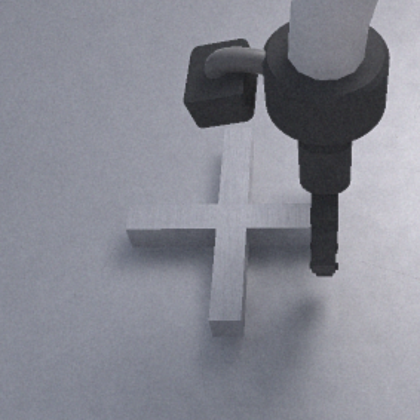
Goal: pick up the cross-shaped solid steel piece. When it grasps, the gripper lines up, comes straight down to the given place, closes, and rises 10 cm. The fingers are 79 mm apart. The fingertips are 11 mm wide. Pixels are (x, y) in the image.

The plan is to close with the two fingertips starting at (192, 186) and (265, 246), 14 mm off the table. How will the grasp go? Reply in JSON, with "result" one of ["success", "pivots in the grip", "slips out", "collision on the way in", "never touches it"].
{"result": "success"}
